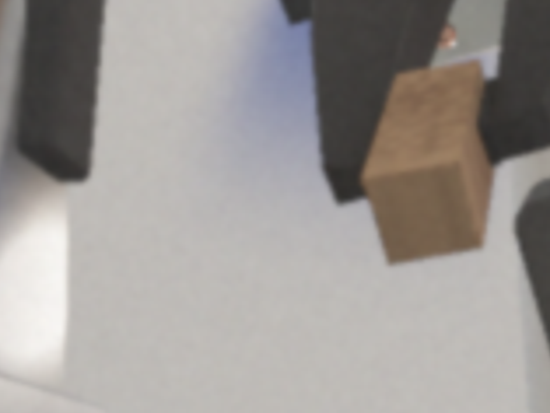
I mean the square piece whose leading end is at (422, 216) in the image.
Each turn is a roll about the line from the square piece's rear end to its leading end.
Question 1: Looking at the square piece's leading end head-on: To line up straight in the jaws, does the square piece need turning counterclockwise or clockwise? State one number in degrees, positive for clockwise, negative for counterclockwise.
-4.8
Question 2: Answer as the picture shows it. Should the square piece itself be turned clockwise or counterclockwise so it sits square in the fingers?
counterclockwise
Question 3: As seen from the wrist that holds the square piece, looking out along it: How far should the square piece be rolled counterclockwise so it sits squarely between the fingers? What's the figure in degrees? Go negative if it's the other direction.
-4.8
